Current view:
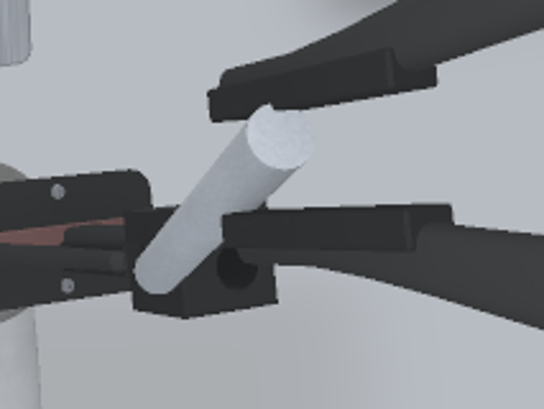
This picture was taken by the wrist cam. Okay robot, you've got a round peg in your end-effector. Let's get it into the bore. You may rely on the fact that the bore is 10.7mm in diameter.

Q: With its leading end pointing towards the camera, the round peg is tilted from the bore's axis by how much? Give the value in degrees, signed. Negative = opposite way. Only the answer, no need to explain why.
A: -16
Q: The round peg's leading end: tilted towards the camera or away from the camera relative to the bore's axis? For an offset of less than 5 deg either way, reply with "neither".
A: away
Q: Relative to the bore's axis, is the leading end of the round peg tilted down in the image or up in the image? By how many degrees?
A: down, 14 deg
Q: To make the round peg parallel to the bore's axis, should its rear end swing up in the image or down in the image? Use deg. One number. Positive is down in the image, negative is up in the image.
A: 14
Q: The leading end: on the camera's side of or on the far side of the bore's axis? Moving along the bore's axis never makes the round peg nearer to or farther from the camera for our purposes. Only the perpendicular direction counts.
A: camera's side
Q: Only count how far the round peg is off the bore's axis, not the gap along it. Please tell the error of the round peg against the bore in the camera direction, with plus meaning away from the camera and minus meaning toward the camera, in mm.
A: -21.4 mm
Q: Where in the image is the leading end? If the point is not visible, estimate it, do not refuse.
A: [157, 271]
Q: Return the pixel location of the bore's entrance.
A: [238, 266]
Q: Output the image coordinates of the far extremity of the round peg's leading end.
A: [179, 271]
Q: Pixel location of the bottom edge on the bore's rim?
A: [237, 289]
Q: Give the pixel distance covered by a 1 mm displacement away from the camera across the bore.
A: 3.8
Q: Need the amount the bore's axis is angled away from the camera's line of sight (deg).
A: 31 deg
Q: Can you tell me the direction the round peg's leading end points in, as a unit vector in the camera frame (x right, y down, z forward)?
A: [-0.13, 0.34, 0.93]
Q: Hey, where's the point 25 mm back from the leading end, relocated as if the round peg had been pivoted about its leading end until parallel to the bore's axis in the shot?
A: [215, 277]
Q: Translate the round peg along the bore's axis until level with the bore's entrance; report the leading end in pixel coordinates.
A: [153, 271]
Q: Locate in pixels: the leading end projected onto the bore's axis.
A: [243, 266]
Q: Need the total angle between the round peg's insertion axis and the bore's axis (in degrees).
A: 21 deg
